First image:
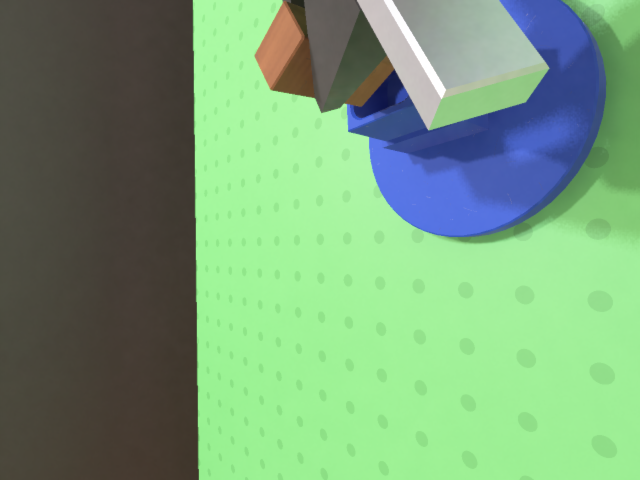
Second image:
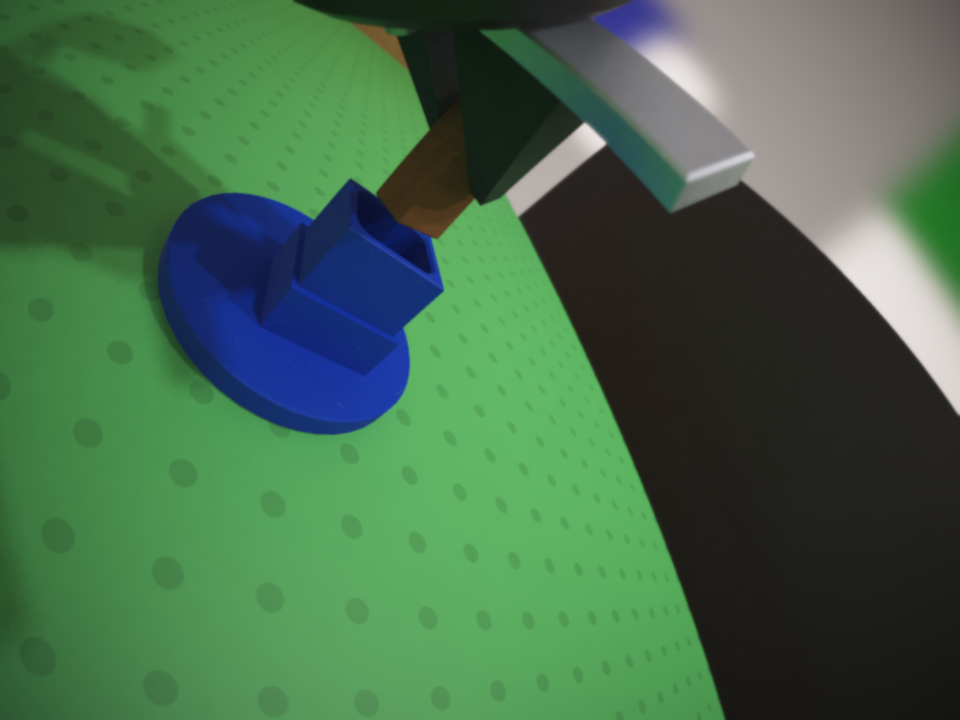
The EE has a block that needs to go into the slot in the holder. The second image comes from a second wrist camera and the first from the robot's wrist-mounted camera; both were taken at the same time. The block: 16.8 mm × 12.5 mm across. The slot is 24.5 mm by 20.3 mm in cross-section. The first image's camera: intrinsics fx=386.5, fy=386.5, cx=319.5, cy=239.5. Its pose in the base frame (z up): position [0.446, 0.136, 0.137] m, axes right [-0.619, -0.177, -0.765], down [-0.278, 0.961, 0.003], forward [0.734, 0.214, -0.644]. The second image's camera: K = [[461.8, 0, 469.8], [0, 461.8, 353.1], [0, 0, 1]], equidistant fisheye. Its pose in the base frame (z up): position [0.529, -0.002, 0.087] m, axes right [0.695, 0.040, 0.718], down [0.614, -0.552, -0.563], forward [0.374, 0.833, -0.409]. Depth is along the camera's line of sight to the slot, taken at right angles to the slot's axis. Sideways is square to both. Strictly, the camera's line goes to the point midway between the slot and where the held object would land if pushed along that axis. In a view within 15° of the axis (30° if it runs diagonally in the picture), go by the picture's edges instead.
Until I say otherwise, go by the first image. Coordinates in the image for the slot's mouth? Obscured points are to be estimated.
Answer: [378, 78]

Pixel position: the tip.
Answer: [369, 72]

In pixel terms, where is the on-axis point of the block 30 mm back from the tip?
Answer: [293, 51]

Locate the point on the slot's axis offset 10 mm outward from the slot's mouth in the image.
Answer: [356, 69]

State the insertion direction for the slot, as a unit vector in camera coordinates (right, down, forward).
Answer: [0.76, 0.00, 0.64]

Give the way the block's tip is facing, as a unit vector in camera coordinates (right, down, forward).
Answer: [0.73, -0.11, 0.67]

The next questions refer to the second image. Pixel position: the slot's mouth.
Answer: [396, 231]

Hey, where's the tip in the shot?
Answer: [406, 217]

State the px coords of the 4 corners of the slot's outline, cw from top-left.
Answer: [358, 187], [425, 234], [435, 277], [359, 227]

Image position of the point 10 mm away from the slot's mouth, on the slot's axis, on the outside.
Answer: [422, 204]

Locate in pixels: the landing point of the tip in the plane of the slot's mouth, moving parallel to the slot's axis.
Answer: [393, 229]

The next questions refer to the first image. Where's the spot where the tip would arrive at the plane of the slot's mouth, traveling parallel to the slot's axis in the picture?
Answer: [380, 77]

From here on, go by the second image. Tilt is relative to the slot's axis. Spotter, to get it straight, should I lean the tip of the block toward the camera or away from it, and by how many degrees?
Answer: Away from the camera, 5°

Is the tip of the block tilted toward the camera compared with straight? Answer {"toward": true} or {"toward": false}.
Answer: {"toward": true}

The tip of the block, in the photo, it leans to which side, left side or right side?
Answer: right

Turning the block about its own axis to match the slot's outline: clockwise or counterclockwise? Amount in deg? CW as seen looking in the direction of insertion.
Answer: Clockwise, 25°

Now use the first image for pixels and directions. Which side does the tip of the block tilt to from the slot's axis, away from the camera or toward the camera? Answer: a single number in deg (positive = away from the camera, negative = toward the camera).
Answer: 5

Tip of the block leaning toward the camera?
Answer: No

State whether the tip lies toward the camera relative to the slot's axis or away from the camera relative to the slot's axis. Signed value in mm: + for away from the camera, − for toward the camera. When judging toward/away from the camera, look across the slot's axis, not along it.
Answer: -0.6

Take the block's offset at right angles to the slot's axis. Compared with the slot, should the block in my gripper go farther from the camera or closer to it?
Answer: It should go farther from the camera.
